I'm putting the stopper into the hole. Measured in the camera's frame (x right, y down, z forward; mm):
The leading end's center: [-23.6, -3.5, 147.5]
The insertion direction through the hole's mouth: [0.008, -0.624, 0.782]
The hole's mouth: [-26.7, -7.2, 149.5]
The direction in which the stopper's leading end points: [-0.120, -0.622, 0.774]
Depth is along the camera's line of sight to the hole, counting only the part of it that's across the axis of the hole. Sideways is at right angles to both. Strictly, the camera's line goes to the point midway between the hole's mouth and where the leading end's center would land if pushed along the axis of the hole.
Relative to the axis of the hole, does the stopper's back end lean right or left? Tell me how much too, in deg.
Right, 7°
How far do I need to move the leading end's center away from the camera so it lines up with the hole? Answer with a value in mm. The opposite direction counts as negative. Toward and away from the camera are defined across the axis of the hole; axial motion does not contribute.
-1
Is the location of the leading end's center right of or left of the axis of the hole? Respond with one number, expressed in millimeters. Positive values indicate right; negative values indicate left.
4
